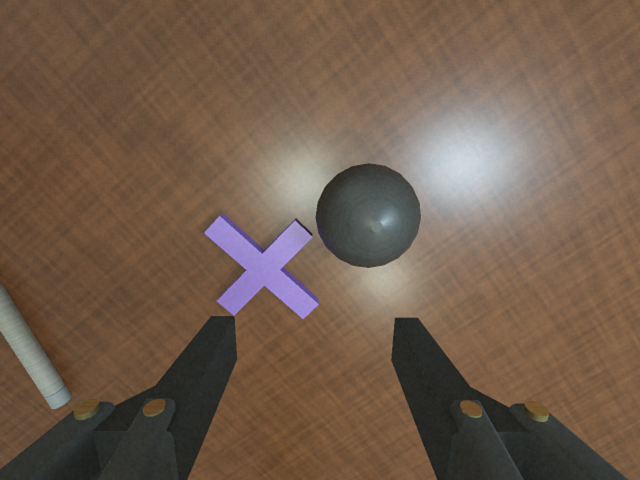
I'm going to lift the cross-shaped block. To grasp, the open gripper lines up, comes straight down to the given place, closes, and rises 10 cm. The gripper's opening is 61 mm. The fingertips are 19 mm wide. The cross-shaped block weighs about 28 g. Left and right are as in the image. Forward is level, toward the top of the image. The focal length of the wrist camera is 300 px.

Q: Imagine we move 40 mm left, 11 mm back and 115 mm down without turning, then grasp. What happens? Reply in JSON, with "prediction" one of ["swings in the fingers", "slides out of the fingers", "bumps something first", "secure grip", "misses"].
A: {"prediction": "secure grip"}

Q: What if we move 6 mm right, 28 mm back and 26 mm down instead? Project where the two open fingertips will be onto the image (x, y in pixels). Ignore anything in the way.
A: (264, 359) and (388, 360)

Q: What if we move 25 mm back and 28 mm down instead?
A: (254, 351) and (377, 352)

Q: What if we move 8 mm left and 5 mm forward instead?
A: (215, 327) and (373, 328)

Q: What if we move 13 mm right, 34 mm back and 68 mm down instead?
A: (287, 325) and (383, 326)
